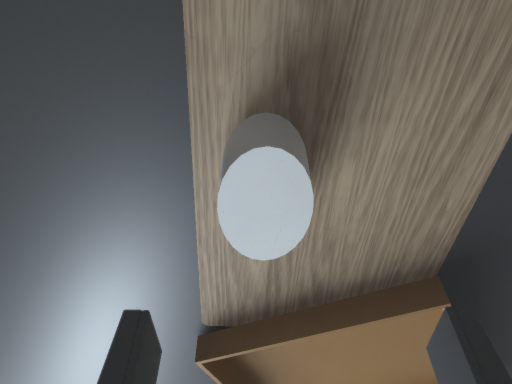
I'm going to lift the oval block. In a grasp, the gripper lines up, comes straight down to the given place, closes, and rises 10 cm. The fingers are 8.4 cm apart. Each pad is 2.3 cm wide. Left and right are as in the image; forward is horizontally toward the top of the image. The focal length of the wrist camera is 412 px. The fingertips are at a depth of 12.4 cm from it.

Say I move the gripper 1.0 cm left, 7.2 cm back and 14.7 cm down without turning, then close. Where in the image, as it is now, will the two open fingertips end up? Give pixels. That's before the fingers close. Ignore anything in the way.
(196, 194) and (318, 192)

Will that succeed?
Yes

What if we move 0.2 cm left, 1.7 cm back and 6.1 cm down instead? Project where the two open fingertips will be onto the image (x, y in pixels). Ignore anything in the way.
(181, 226) and (371, 223)
